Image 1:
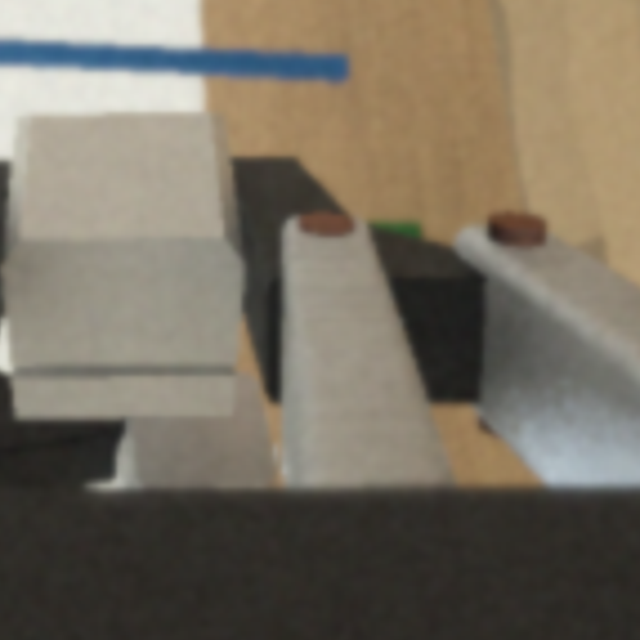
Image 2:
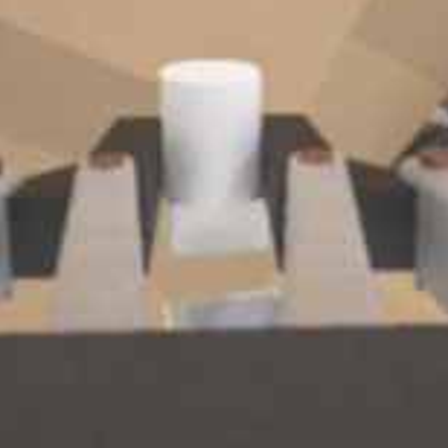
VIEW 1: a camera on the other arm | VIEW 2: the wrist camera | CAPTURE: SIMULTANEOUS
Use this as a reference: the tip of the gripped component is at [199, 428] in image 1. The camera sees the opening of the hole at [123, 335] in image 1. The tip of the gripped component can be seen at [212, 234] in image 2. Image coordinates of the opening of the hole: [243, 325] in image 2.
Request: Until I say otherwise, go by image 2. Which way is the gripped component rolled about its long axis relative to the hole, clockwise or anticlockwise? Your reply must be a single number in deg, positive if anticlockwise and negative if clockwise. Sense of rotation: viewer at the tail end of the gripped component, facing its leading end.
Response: -3

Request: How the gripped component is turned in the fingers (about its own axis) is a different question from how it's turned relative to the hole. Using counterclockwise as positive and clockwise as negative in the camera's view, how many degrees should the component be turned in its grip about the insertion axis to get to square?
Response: -8°

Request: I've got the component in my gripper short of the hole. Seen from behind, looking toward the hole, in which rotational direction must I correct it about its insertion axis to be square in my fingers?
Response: Clockwise

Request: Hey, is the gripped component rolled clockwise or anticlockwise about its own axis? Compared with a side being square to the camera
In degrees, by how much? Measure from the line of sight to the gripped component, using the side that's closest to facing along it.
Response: Anticlockwise, 8 deg

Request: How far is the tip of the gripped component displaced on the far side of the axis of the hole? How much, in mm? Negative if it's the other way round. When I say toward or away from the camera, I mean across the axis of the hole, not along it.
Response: 7.8

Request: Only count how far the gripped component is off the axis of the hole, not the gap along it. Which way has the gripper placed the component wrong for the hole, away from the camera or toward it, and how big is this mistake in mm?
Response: Away from the camera, 7.8 mm.
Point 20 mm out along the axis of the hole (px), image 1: [124, 447]
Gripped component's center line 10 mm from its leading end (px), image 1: [196, 480]
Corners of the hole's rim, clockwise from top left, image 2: [181, 305], [279, 293], [313, 348], [201, 364]
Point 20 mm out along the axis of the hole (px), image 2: [242, 208]
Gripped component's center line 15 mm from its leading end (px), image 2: [211, 148]
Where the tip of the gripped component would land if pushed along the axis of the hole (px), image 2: [214, 301]
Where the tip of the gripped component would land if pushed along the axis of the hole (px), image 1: [202, 356]
